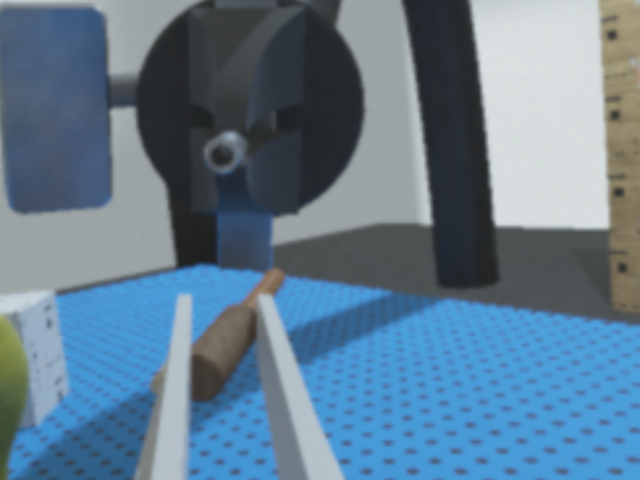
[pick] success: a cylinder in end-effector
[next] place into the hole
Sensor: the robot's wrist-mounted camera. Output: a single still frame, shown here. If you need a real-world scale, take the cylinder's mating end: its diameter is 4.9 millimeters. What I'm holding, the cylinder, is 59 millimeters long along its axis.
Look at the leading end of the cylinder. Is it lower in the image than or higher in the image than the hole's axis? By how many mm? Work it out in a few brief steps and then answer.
Tip at [275, 278], hole at [222, 155]
Gap along the axis ≈ 2.5 mm
Pushed straight in, it lands at [276, 275]
Its miss has a component of 117.7 px toward the bottom of the picture
Scale that way ≈ 4.2 px/mm
Offset = 117.7 / 4.2 = 28.0 mm
Answer: 28.0 mm lower
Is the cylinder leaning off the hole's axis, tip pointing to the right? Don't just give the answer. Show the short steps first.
Tip at [275, 278]
50 mm back along its center line: [212, 359]
If it were straight, that would be at [265, 363]
The difference has a component of 53.1 px to the left
At about 6.02 px/mm, that's 53.1 / 6.02 = 8.8 mm
Its tail end leans asin(8.8 / 50) = 10° that way, so its tip points to the right
Answer: yes
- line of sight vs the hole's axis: 9°
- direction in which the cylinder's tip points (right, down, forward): [0.31, -0.23, 0.92]
